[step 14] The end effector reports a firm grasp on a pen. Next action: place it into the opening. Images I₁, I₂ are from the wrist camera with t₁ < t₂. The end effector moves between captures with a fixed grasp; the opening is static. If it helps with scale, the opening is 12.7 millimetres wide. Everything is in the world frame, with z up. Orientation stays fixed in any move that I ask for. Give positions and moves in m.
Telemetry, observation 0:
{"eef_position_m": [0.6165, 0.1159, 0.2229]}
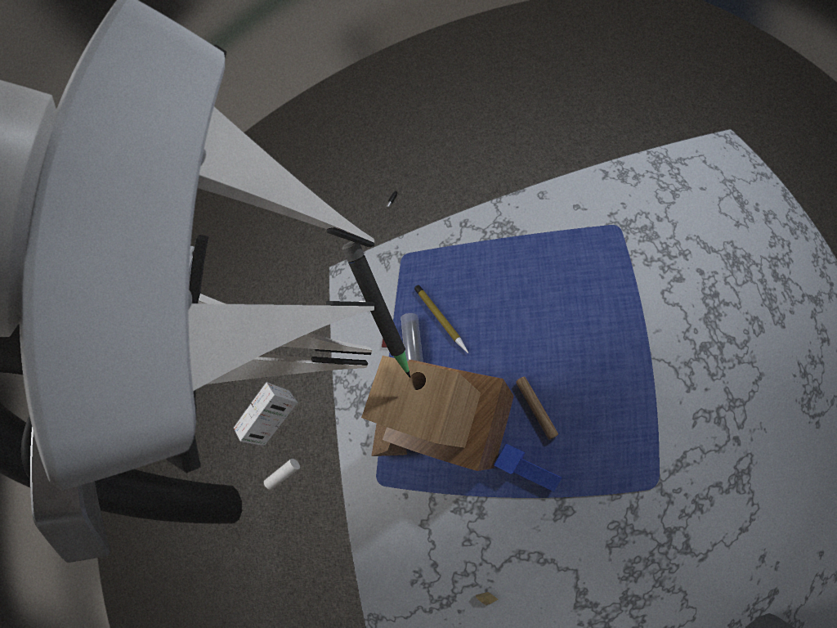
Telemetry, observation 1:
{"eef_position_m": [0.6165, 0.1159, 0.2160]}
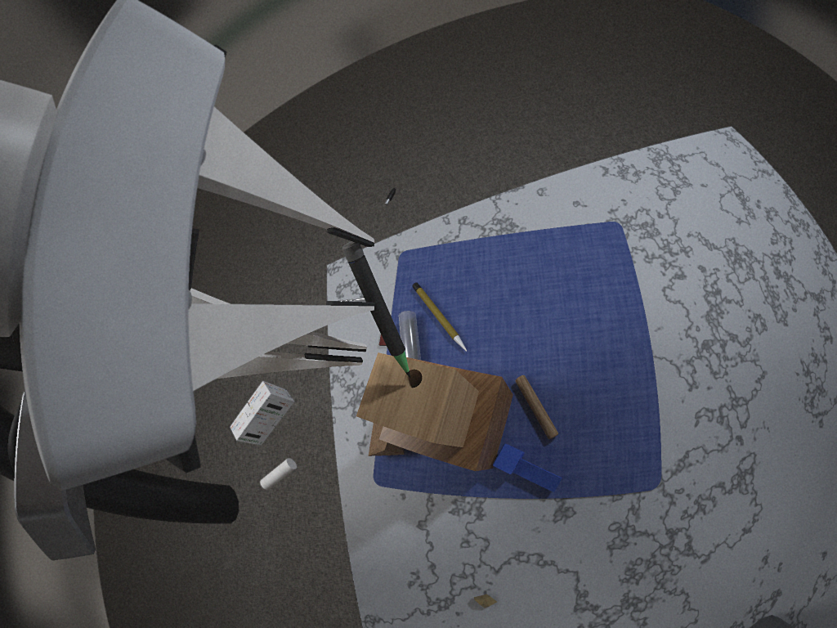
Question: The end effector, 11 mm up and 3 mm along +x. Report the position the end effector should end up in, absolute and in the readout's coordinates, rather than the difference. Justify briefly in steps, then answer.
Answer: Now at [0.6165, 0.1159, 0.2160]
Move by [0.0030, 0.0000, 0.0110]
x: 0.6165 + 0.0030 = 0.6195
y: 0.1159 + 0.0000 = 0.1159
z: 0.2160 + 0.0110 = 0.2270
So: [0.6195, 0.1159, 0.2270]
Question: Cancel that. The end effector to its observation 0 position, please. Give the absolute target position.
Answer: [0.6165, 0.1159, 0.2229]
